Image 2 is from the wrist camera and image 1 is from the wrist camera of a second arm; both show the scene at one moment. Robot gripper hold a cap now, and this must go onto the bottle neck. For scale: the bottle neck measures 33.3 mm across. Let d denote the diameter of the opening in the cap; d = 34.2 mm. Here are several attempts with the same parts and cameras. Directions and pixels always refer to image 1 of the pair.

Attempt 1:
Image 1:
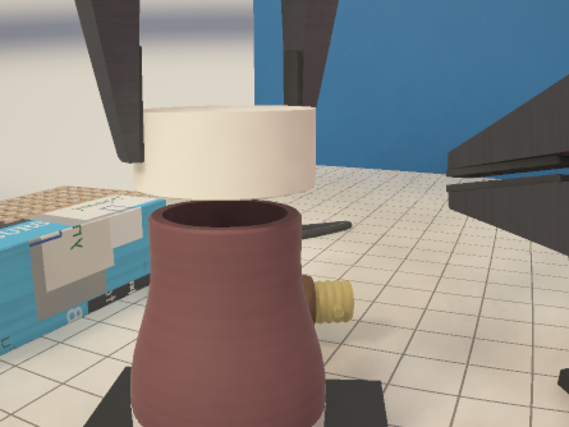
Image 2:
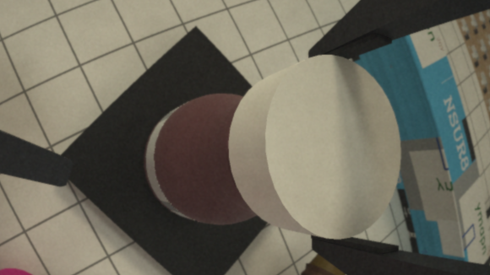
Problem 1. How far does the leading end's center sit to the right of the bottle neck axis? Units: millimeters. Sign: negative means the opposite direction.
0.0
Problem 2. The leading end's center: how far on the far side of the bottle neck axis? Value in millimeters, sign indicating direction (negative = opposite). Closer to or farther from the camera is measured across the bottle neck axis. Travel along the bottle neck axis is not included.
0.0
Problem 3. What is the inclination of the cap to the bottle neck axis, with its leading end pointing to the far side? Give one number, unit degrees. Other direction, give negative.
0.0
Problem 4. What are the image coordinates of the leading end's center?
(224, 183)
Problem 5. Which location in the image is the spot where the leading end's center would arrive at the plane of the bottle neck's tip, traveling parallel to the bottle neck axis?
(225, 212)

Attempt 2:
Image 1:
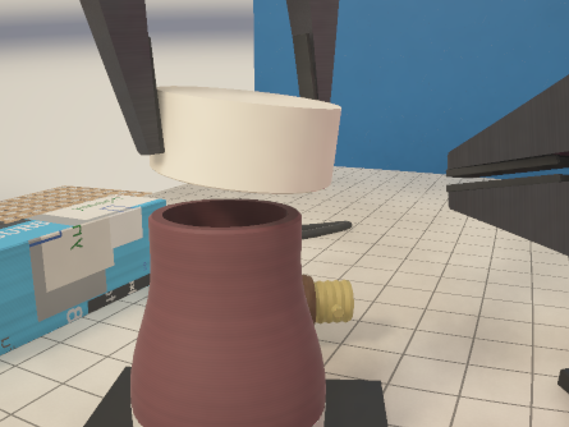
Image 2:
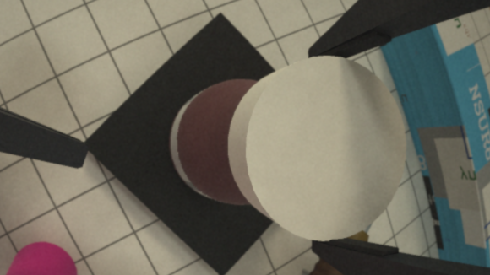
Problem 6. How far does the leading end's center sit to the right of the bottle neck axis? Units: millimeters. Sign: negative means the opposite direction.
3.4
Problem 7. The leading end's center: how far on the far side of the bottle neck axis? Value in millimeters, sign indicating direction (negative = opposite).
-0.5
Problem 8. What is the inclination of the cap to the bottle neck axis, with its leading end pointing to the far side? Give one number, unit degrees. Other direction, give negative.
3.1
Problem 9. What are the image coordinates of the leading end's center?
(240, 171)
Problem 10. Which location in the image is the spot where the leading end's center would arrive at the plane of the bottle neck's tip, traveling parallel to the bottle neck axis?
(240, 212)

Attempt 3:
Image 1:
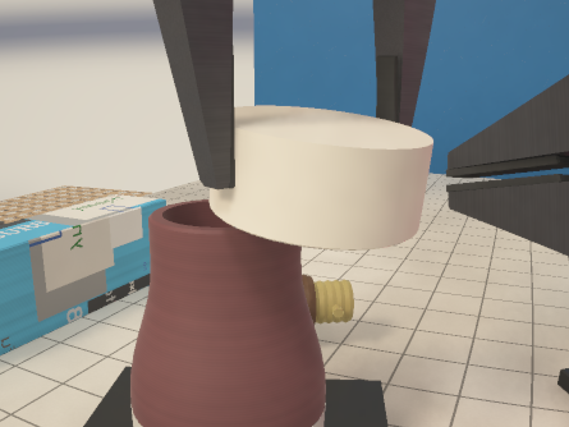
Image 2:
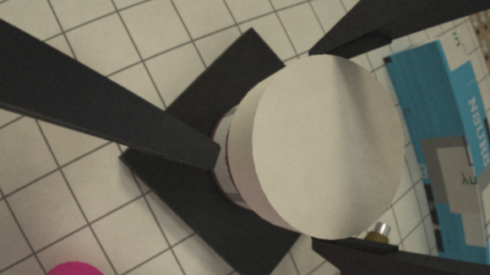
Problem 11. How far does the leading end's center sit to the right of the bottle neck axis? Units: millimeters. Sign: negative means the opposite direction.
17.8
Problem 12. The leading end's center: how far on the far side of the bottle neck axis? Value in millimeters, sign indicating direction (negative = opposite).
-18.1
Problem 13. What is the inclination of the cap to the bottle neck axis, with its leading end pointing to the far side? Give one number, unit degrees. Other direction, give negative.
6.0
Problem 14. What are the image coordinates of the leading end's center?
(314, 210)
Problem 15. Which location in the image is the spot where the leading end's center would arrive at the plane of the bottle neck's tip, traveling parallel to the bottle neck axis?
(314, 233)

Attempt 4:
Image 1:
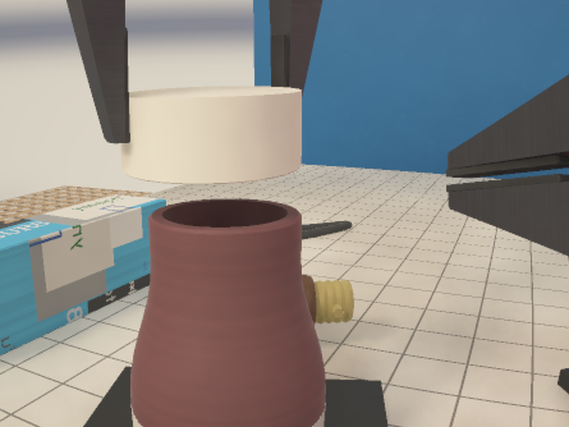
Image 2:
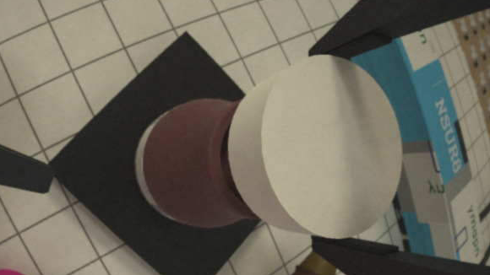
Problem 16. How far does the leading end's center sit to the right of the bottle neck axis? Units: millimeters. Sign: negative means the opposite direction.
-2.7
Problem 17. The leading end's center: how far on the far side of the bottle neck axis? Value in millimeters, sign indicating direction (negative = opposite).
2.4
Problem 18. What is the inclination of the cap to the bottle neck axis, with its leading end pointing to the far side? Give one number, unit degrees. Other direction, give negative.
3.1
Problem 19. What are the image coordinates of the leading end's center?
(211, 165)
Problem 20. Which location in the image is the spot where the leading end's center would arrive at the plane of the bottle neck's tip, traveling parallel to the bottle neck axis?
(212, 210)

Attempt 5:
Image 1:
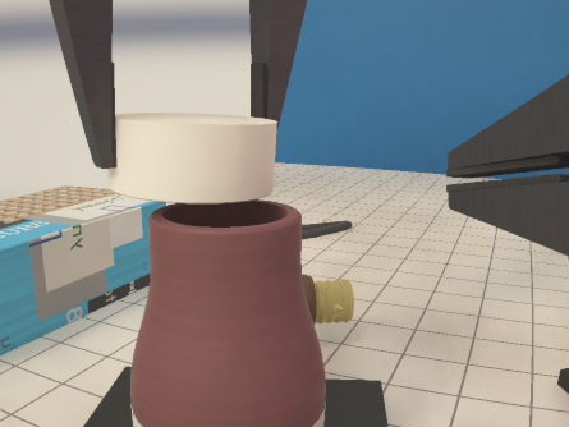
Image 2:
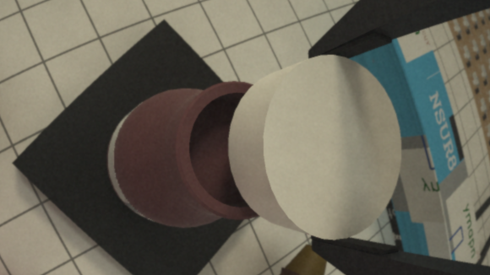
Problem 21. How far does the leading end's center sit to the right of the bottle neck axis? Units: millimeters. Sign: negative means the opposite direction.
-7.7
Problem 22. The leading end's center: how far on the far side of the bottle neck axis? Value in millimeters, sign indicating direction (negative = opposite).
11.3
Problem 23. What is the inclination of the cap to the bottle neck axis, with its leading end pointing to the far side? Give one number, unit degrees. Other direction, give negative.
0.6
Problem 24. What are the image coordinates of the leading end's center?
(190, 186)
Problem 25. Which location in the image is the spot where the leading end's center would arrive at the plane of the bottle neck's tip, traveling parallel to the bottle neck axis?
(190, 203)

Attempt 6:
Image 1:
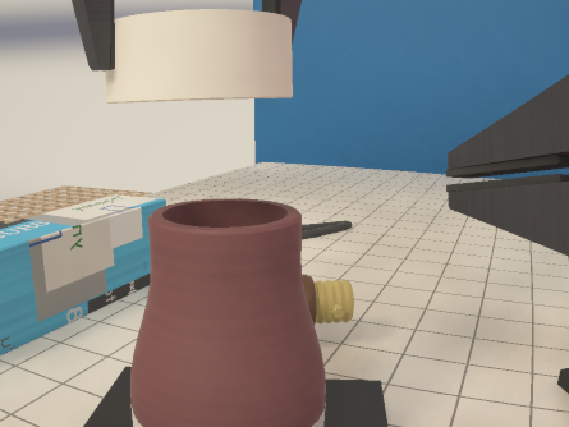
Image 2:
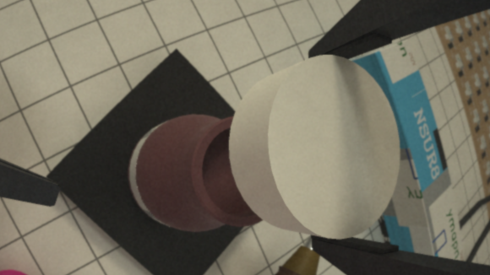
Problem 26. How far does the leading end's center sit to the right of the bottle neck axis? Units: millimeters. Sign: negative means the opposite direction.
-5.0
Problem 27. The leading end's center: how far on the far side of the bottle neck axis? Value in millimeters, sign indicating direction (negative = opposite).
-0.7
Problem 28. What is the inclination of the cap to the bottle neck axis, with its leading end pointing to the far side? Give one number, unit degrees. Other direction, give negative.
-0.7
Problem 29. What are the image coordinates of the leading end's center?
(199, 99)
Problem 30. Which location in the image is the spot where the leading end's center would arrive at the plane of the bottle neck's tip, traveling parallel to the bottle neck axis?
(201, 213)
